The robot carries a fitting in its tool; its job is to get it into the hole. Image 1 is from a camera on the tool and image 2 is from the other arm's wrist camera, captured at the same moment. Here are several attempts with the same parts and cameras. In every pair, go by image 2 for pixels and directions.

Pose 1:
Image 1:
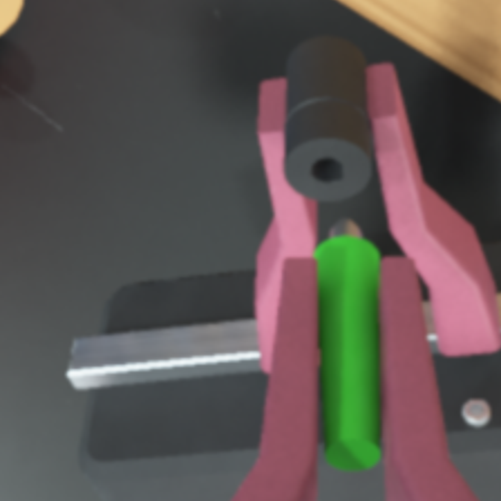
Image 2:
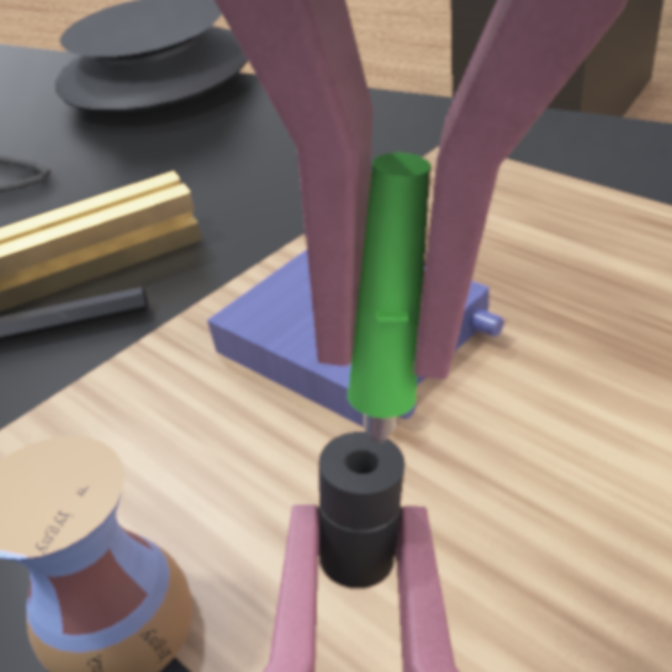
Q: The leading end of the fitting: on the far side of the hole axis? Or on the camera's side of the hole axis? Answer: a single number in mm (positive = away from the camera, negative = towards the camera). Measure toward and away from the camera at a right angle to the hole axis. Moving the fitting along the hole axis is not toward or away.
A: -3
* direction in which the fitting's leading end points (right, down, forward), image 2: [-0.02, 0.74, 0.67]

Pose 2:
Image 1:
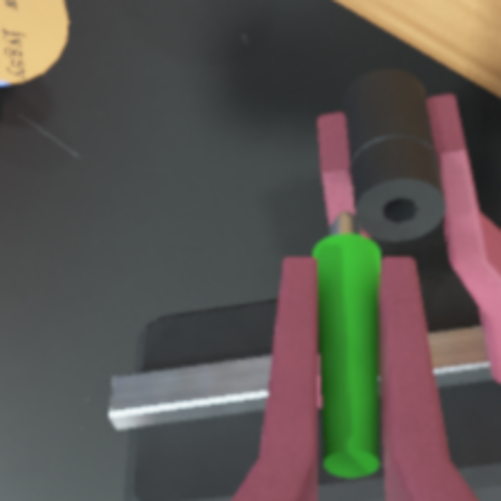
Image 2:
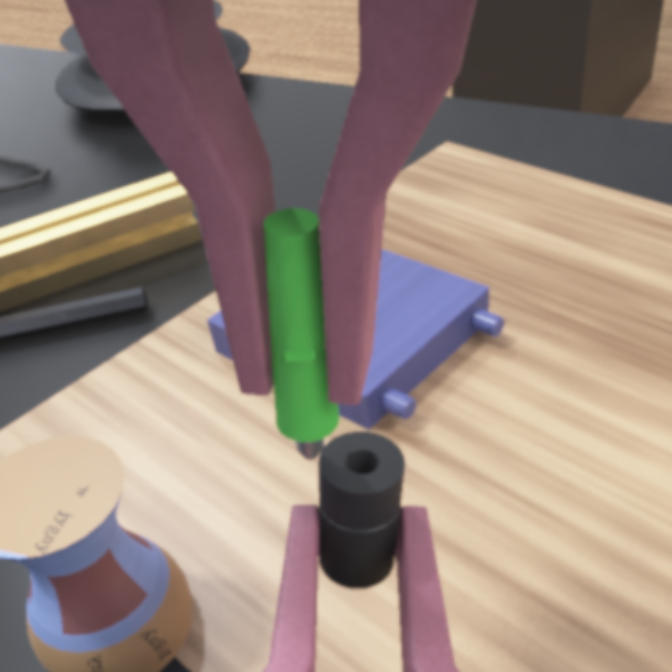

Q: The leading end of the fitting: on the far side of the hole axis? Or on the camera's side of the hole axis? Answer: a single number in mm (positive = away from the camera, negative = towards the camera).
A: 1
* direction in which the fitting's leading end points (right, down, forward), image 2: [0.04, 0.69, 0.73]
